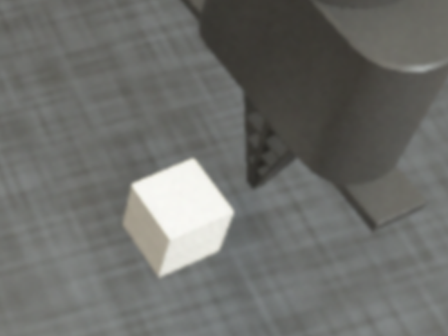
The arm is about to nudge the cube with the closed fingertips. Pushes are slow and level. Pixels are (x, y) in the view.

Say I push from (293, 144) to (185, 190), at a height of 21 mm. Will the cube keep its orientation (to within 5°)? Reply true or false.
false

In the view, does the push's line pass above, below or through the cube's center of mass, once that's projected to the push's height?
Above it

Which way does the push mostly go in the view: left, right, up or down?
left
